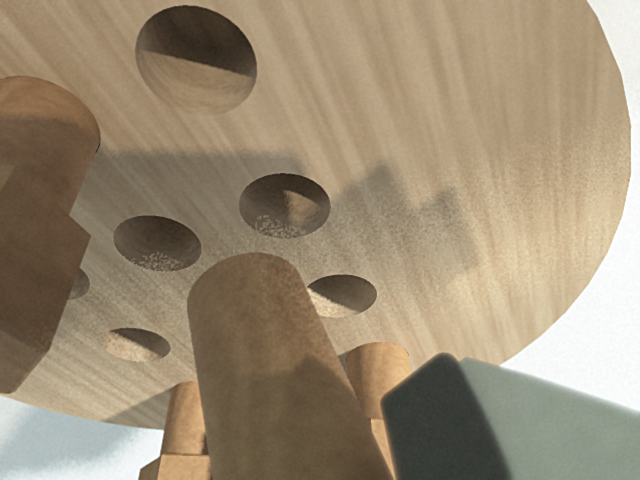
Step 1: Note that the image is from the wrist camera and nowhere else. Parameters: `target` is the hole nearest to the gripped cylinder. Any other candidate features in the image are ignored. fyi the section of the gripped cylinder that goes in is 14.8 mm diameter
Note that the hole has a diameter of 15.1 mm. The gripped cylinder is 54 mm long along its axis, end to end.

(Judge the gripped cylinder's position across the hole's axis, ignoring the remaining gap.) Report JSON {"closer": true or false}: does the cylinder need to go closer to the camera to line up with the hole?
{"closer": false}
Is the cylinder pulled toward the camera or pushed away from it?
pulled
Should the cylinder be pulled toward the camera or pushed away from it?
pushed
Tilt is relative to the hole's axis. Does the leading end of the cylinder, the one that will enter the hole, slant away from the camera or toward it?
away
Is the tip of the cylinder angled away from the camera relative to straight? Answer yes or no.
yes
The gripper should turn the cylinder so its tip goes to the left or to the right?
So the tip goes to the right.
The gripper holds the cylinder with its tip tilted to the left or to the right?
The tip is tilted to the left.
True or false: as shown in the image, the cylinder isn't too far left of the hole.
False
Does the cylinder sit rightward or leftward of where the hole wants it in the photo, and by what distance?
Leftward, 5.1 mm
